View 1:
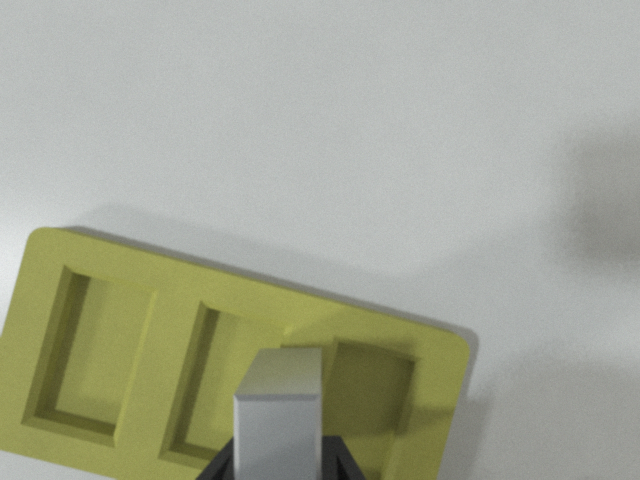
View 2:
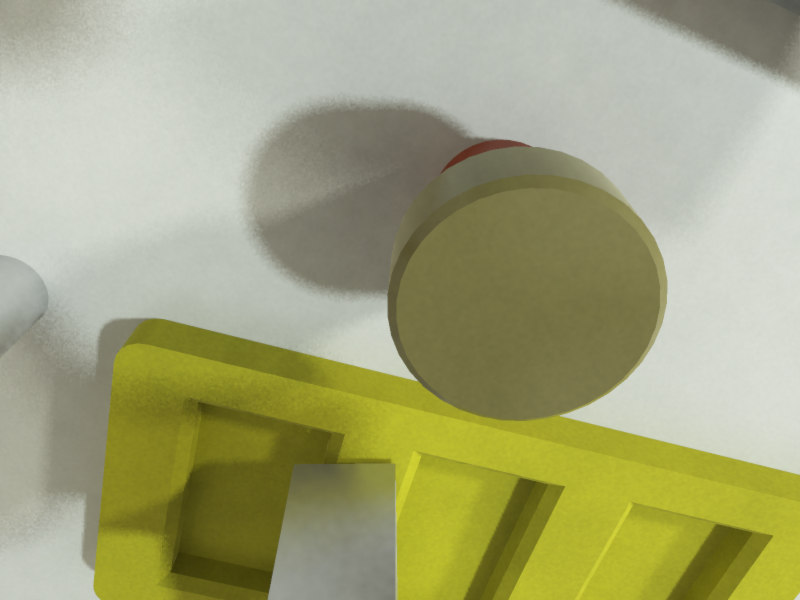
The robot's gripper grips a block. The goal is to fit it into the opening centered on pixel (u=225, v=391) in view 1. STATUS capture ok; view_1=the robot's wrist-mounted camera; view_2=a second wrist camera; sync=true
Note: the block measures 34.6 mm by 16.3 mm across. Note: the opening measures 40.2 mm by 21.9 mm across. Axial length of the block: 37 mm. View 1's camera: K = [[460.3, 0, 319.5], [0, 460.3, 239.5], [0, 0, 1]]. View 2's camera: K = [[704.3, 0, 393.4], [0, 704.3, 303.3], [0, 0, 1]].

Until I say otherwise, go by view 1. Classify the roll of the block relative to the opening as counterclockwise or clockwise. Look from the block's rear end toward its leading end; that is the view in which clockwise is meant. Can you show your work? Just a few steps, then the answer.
Across its leading end, its midline runs from (264, 411) to (318, 411)
Matched to the opening, that would run from (265, 404) to (317, 418)
So it's rolled about 16° counterclockwise
Answer: Counterclockwise
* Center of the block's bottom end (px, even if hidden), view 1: (291, 411)
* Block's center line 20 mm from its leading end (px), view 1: (285, 445)
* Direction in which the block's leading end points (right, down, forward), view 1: [0.01, -0.01, 1.00]
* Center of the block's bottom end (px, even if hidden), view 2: (349, 538)
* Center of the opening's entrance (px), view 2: (450, 561)
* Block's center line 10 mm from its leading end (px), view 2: (345, 585)
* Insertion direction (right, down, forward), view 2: [0.04, -0.46, 0.89]
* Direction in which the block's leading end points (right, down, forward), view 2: [0.00, -0.46, 0.89]
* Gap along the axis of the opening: 0.5 mm
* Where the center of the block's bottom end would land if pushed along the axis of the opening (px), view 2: (349, 536)
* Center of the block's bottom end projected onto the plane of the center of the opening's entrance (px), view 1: (291, 410)
